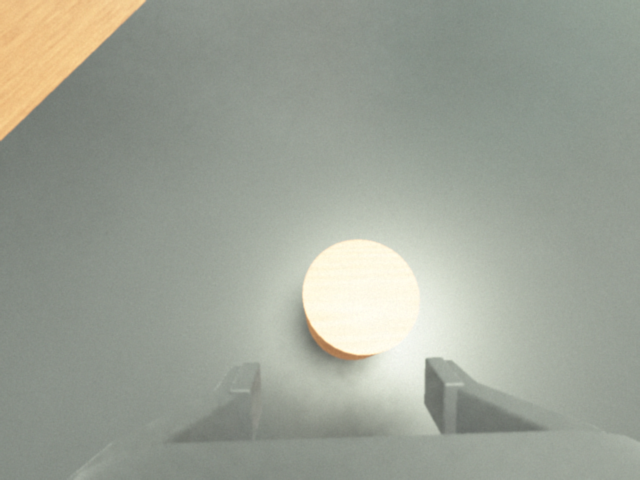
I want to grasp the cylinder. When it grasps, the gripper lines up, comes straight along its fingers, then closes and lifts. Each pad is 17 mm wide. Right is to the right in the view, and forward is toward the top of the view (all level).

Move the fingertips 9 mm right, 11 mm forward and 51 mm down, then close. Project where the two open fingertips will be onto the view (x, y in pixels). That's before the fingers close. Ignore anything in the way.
(293, 362) and (408, 359)

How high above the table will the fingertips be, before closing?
28 mm

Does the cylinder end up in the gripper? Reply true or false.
false
